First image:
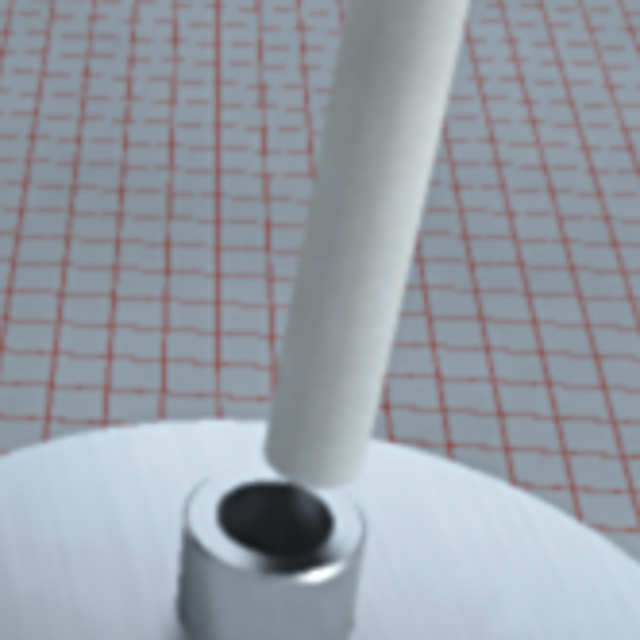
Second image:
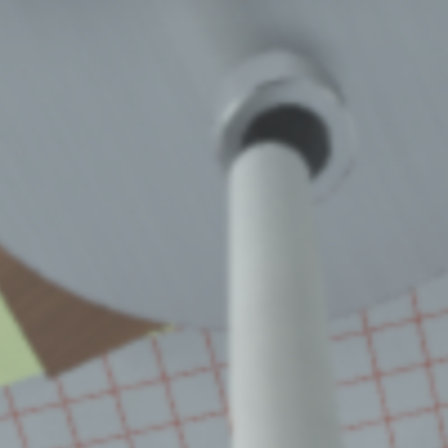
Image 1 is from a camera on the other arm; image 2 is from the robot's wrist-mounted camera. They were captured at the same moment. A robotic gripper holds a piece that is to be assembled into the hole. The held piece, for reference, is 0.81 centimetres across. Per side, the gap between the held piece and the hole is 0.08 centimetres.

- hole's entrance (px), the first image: (275,517)
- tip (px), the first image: (313,456)
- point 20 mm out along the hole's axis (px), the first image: (298,313)
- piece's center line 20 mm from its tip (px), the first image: (356,248)
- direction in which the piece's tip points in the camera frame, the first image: [-0.09, 0.83, 0.56]
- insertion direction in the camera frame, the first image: [-0.03, 0.84, 0.54]
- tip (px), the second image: (269,181)
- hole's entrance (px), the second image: (286,146)
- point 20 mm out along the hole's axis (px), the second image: (307,219)
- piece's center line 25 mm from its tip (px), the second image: (276,281)
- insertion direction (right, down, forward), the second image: [-0.04, -0.38, 0.92]
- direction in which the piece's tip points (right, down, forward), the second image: [0.03, -0.38, 0.92]
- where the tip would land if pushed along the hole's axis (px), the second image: (265,161)
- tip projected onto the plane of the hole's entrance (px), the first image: (306,511)
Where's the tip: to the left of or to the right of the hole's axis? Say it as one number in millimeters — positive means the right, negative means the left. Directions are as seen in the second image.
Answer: -2.6
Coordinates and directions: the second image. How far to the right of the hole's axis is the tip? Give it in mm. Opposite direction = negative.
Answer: -2.6
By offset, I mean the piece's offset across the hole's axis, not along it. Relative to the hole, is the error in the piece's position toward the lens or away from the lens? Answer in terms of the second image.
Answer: Away from the lens
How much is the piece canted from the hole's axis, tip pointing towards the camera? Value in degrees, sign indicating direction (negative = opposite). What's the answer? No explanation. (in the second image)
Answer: -1
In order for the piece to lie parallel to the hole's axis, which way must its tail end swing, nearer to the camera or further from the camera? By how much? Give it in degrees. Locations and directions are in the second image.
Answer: further, 1 degree
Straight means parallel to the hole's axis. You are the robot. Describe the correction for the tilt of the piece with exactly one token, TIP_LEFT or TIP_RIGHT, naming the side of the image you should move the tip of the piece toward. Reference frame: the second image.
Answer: TIP_LEFT
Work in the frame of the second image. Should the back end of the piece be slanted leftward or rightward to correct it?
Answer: It should be slanted rightward.
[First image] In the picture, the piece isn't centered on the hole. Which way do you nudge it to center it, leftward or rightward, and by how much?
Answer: Leftward, 2.4 mm
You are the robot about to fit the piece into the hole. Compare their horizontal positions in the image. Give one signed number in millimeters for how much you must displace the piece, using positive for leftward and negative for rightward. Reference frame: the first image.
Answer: +2.4 mm
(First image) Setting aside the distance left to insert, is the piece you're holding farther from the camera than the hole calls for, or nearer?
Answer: Farther
